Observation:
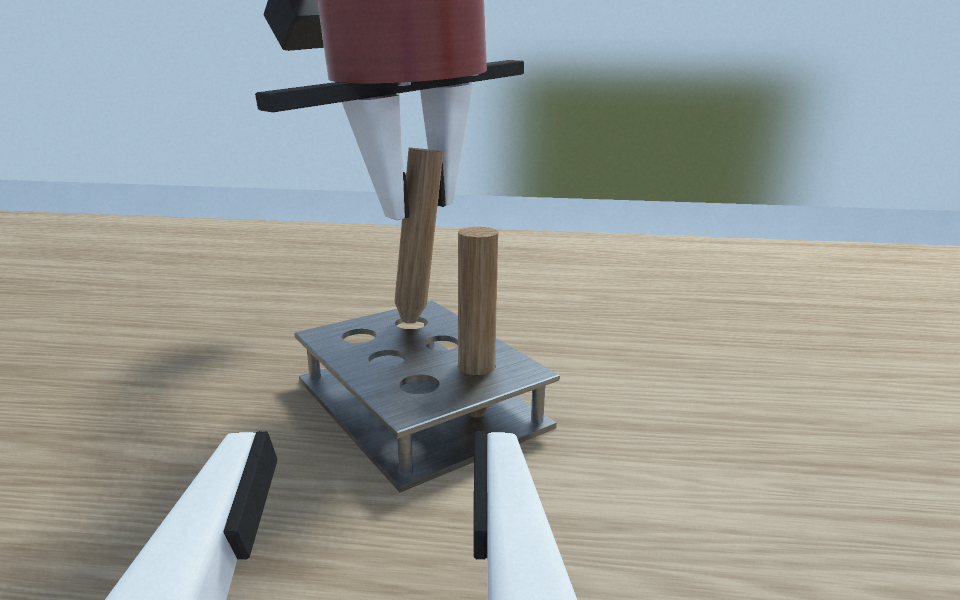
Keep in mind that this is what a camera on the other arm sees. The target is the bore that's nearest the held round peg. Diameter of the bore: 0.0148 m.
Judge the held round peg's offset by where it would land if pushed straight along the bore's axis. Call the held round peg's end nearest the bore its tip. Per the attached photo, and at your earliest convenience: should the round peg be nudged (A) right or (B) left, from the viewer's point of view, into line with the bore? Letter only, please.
A

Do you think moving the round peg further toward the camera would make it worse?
Yes

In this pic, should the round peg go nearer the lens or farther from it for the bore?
Farther

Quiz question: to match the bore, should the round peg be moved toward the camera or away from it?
Away from it

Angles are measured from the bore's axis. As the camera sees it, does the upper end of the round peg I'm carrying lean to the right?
Yes

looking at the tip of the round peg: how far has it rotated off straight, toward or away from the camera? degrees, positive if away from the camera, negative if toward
-5°

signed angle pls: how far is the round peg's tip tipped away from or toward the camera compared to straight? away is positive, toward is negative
-5°
